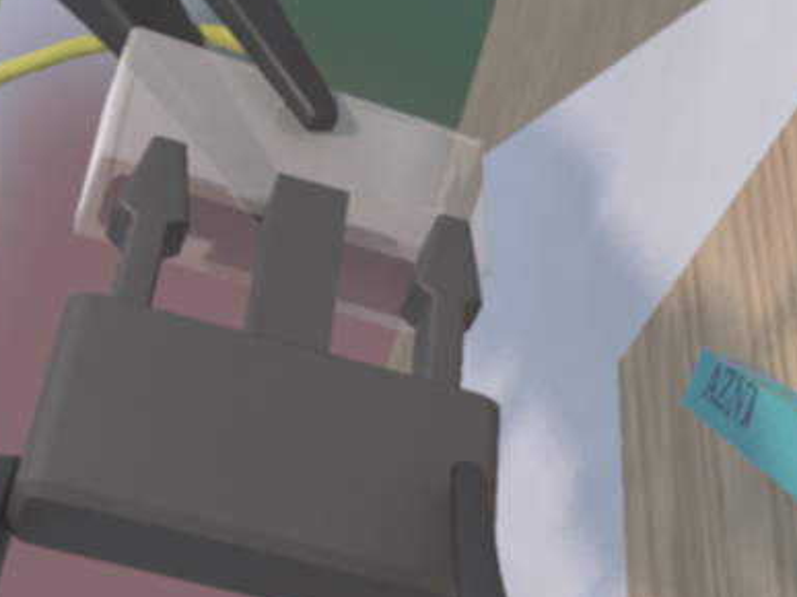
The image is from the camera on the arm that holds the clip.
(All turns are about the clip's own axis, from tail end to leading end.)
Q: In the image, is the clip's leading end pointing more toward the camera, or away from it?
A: away
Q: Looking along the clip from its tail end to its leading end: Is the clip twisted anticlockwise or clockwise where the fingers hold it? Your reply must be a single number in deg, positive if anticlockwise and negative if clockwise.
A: -17
